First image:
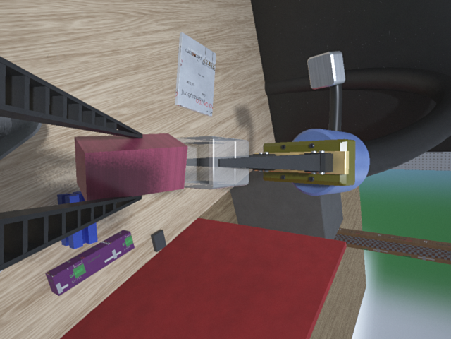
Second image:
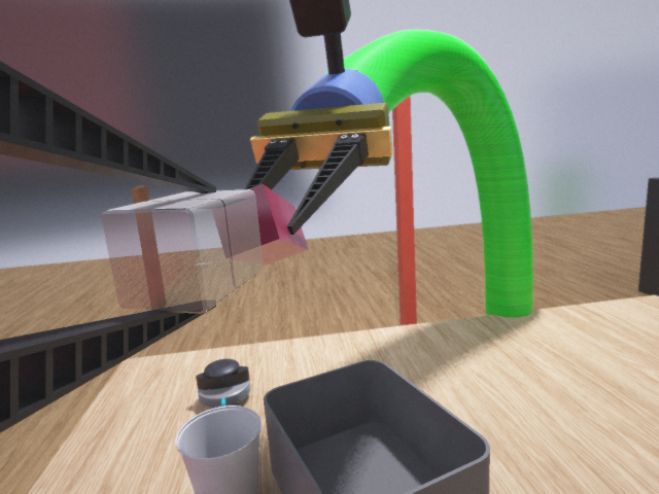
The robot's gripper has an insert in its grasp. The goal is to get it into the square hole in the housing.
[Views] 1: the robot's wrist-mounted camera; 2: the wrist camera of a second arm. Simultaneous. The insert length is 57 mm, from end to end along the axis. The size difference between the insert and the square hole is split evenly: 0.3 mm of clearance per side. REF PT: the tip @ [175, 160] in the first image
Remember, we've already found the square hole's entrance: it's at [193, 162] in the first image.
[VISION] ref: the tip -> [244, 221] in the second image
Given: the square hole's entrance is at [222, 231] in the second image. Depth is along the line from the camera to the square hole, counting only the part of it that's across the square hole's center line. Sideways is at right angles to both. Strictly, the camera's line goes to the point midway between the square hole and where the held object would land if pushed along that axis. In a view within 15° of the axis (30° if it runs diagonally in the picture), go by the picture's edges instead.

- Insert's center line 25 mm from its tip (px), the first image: [137, 163]
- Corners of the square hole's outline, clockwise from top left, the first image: [178, 142], [209, 141], [209, 183], [178, 182]
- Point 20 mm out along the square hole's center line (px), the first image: [172, 162]
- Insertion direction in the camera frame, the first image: [0.57, -0.02, 0.82]
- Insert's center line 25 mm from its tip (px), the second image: [262, 228]
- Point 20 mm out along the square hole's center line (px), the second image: [243, 222]
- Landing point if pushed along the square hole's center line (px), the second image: [225, 229]
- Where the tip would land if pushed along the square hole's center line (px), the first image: [194, 160]
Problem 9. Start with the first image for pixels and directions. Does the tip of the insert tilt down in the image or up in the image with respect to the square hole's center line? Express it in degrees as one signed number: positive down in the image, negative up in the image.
-5
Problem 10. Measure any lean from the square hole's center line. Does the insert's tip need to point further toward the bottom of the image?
Yes
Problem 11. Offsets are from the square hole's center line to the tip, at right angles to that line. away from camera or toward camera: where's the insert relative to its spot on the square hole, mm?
toward camera, 1.2 mm
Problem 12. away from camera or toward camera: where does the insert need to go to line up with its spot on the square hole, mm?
away from camera, 1.2 mm
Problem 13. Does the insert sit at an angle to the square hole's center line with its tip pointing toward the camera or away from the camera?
Toward
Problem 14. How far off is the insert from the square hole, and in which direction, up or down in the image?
1.6 mm up
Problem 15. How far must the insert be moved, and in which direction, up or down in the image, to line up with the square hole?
1.6 mm down
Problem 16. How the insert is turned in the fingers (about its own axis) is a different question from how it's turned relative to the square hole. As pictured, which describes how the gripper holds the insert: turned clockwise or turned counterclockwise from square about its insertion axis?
It's held turned clockwise from square.
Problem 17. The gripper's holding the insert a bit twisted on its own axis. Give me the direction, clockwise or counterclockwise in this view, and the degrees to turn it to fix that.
Counterclockwise, 21°
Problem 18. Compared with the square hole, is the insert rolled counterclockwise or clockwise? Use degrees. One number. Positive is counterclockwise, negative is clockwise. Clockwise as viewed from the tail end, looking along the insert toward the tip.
-19
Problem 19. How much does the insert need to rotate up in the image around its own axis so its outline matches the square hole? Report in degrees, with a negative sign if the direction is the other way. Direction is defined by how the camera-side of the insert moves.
19
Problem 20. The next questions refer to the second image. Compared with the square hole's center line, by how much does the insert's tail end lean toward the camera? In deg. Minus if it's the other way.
-12
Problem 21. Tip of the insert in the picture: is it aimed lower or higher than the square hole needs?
higher
